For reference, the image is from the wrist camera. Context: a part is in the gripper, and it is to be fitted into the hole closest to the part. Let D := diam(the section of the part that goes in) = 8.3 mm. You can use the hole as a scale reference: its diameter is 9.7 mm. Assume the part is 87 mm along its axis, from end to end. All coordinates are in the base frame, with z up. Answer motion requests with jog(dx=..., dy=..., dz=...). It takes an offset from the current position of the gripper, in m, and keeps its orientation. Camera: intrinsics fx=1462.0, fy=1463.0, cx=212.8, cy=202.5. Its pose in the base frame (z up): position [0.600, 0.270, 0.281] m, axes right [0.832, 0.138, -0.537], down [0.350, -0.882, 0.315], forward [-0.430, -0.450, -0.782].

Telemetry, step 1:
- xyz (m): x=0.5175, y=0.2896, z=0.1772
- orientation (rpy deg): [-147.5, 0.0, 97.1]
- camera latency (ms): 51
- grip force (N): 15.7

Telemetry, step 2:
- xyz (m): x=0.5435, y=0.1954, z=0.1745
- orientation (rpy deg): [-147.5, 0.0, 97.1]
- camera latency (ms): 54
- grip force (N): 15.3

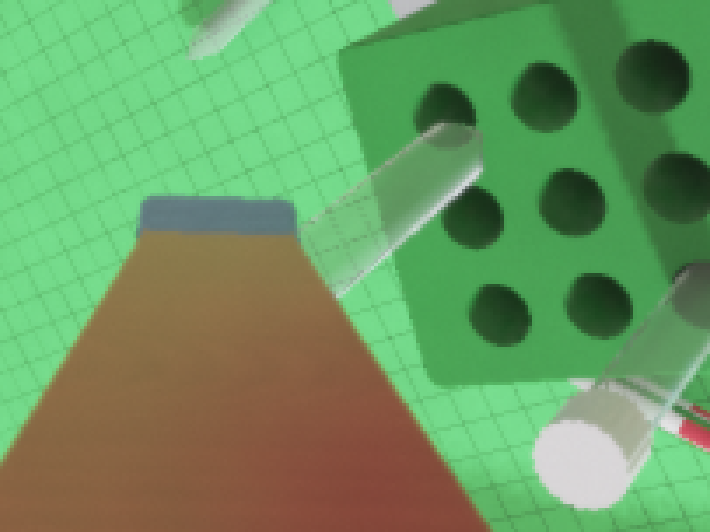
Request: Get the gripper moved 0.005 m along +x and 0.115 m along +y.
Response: jog(dx=0.0050, dy=0.1150, dz=0.0000)
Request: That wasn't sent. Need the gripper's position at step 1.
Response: x=0.5175, y=0.2896, z=0.1772
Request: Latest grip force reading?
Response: 15.3 N
